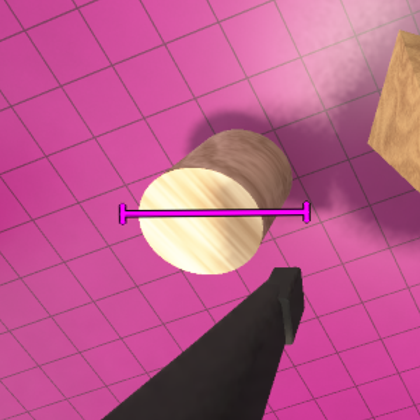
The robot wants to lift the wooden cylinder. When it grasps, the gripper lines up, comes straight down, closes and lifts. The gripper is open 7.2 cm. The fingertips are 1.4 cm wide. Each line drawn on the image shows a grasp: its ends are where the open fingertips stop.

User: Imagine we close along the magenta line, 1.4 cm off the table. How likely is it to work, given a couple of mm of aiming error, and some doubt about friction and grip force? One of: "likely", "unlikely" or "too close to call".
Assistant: likely
